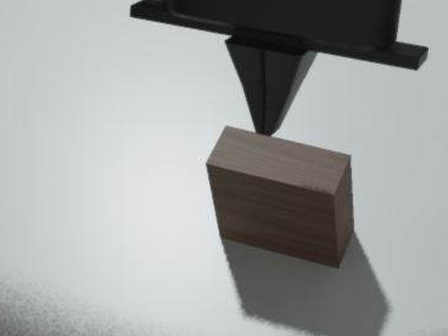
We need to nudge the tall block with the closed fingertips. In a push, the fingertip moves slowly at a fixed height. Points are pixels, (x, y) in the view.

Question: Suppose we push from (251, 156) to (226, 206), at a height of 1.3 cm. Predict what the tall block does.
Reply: It slides, and turns counterclockwise by about 20° (seen from above).
